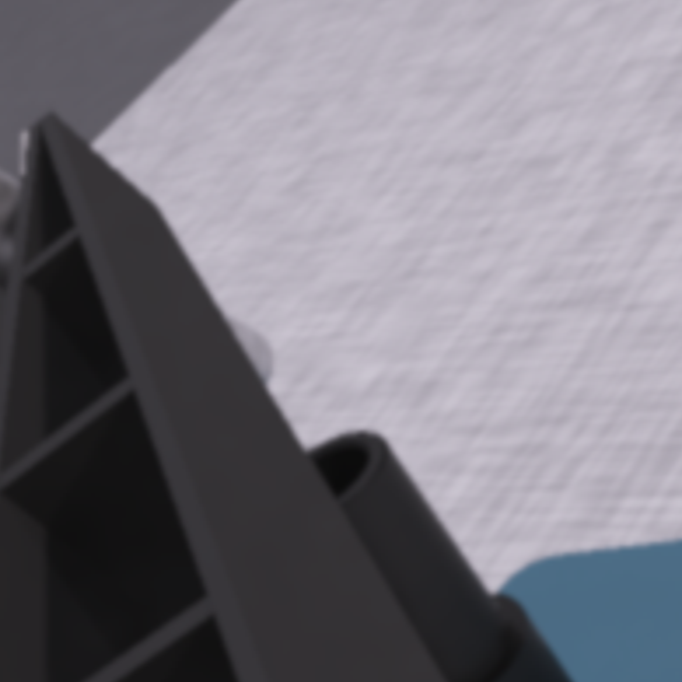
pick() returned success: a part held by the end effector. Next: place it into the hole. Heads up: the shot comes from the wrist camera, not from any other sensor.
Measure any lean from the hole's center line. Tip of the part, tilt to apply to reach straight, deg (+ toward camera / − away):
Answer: 26°

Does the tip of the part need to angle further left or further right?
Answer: Further left

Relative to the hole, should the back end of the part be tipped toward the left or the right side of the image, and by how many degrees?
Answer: Toward the right side, 17 degrees

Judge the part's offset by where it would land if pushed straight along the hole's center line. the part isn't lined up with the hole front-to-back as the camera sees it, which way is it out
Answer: back, away from the camera

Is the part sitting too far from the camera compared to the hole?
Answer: Yes

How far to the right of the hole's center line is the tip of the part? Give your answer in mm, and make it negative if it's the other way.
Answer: -0.4
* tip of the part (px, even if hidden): [244, 376]
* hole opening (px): [320, 478]
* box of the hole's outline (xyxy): [274, 443, 366, 515]
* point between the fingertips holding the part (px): [41, 210]
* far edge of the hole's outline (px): [307, 459]
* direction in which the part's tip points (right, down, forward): [0.66, 0.44, 0.60]
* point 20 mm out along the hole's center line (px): [215, 326]
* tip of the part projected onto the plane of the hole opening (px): [303, 461]
